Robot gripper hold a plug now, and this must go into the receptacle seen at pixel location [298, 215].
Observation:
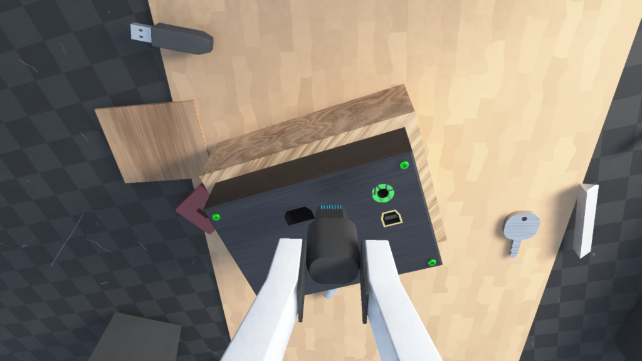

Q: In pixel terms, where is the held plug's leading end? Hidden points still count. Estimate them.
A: x=330, y=212
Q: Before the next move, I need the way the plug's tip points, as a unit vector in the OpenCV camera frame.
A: [0.00, -0.43, 0.90]
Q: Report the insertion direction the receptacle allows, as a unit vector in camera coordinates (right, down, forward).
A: [0.03, -0.54, 0.84]
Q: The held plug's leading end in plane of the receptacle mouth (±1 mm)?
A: No
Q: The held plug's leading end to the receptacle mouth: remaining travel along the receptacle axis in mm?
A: 12 mm
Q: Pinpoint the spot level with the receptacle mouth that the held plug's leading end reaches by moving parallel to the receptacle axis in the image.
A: x=331, y=198
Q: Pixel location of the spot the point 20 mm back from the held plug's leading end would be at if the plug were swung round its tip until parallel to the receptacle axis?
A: x=330, y=240
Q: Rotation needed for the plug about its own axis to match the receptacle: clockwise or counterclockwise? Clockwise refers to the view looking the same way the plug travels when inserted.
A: Counterclockwise
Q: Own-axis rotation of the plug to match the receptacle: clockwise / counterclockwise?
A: Counterclockwise
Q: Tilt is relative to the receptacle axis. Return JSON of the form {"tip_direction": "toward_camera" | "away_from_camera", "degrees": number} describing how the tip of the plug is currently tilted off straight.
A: {"tip_direction": "away_from_camera", "degrees": 8}
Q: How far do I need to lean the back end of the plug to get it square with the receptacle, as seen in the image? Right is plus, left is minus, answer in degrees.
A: -2°
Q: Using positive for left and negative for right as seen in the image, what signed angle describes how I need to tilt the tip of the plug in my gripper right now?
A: -2°
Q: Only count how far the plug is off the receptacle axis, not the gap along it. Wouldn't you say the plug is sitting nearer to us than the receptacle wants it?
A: Yes
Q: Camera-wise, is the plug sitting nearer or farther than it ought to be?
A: nearer
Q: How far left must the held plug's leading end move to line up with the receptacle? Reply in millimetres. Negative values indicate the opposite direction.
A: 16
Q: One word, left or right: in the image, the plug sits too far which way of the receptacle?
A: right
